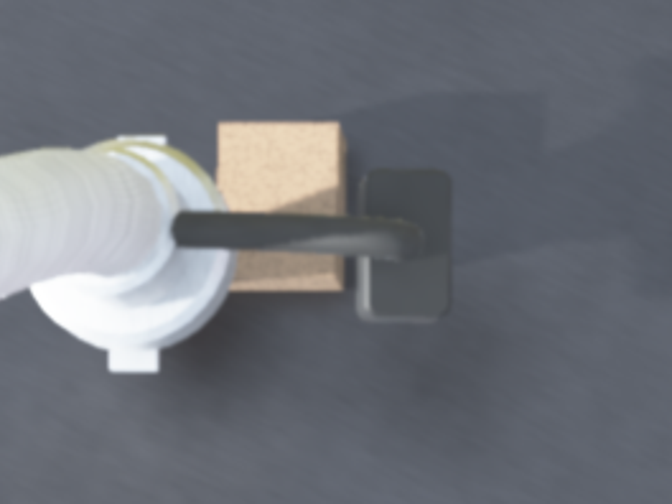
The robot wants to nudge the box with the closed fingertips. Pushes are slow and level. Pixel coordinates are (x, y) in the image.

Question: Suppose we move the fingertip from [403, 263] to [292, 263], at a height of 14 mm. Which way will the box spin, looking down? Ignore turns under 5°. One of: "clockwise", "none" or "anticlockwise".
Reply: clockwise
